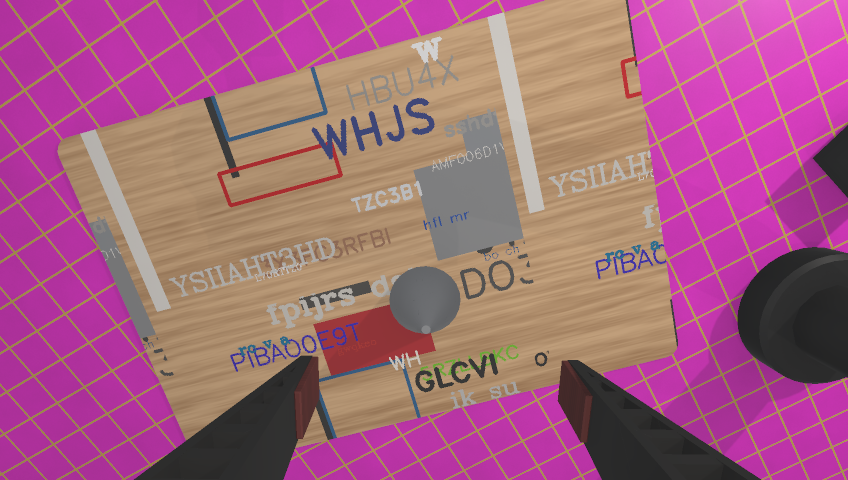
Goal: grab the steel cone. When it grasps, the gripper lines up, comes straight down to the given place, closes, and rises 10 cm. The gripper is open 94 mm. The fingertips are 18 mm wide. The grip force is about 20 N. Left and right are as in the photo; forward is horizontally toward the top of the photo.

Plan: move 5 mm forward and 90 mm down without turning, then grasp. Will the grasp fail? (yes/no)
yes

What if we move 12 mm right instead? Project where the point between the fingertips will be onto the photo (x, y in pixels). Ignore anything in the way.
(470, 378)

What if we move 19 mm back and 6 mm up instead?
(440, 430)

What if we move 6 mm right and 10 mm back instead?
(453, 402)

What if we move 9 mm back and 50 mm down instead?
(434, 341)
